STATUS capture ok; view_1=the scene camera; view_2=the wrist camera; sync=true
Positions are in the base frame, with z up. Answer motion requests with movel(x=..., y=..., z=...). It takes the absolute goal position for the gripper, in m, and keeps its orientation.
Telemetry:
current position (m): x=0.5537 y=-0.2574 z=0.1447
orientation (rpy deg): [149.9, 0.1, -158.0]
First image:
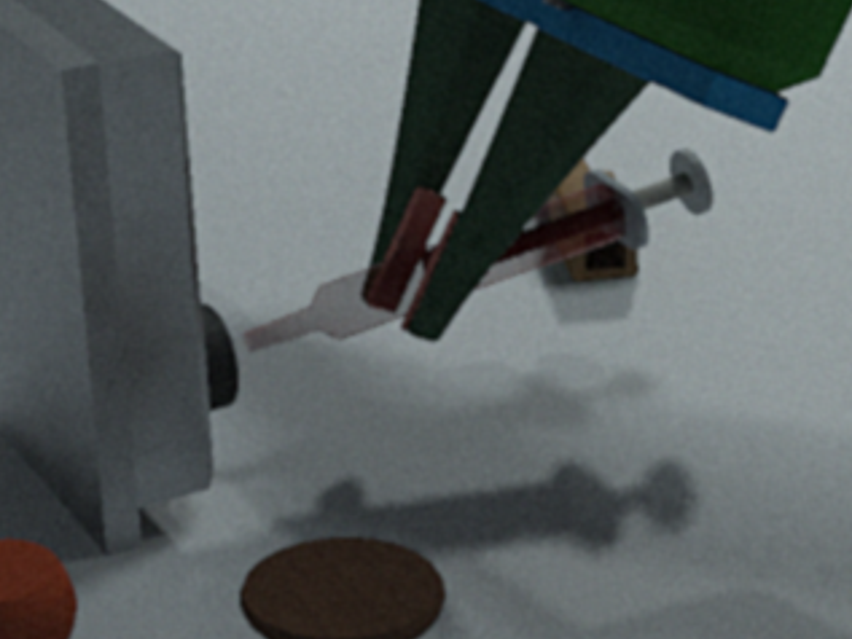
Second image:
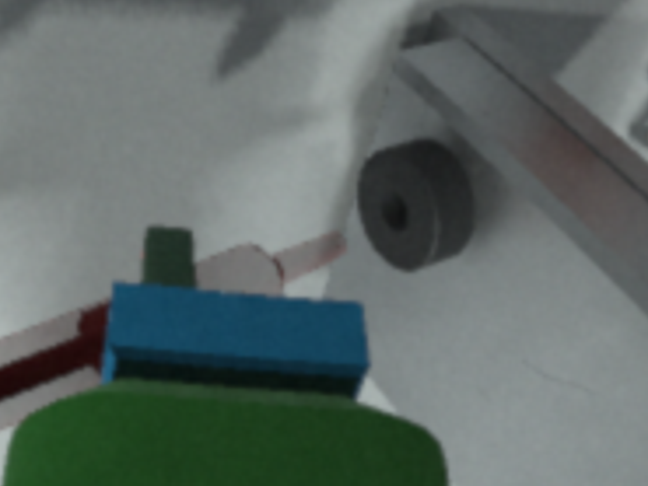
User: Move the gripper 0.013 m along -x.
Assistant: movel(x=0.5407, y=-0.2574, z=0.1447)
